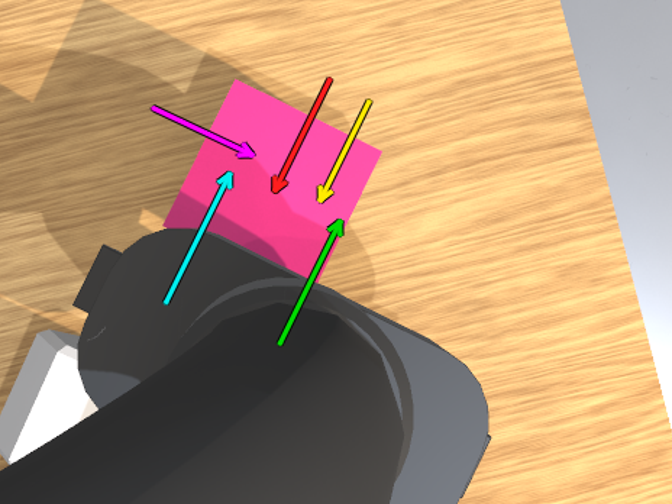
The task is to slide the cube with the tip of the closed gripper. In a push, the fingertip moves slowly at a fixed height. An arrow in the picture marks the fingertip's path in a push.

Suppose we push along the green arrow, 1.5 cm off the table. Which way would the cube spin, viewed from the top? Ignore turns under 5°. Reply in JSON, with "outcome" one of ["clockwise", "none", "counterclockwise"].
{"outcome": "counterclockwise"}
